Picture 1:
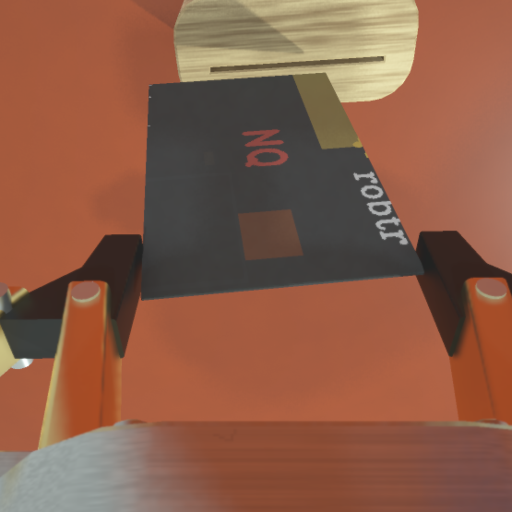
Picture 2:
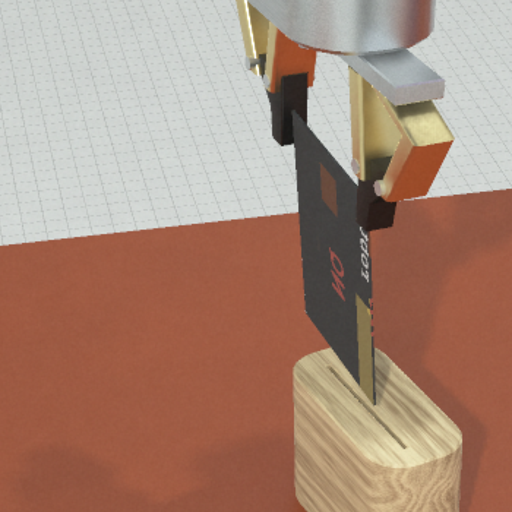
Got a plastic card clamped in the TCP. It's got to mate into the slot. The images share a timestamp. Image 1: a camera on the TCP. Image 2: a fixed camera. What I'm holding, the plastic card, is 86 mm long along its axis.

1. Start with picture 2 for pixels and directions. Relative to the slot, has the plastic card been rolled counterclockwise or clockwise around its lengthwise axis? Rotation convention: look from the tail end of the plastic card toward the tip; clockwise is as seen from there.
clockwise

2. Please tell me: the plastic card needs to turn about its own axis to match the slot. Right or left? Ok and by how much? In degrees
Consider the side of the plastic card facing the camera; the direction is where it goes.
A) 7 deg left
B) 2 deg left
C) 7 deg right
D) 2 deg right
D

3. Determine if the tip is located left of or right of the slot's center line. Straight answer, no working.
left

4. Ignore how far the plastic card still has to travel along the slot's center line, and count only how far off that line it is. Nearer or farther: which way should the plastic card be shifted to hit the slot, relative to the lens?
Nearer

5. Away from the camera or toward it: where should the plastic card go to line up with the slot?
Toward it

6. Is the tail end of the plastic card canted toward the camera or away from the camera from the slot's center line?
toward

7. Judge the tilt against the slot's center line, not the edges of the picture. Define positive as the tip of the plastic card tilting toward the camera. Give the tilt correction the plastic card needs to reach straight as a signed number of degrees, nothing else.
8
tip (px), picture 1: (238, 79)
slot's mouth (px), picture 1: (296, 64)
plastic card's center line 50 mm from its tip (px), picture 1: (260, 175)
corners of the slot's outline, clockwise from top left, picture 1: (212, 67), (381, 56), (381, 61), (213, 72)
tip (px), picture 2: (339, 357)
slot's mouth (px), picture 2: (366, 405)
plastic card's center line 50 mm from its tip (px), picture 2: (333, 244)
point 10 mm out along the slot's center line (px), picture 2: (366, 380)
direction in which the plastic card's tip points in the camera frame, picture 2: [0.01, 0.74, 0.68]
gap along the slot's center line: 8.6 mm
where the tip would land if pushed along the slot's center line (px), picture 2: (339, 378)
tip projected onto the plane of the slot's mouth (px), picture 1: (238, 69)
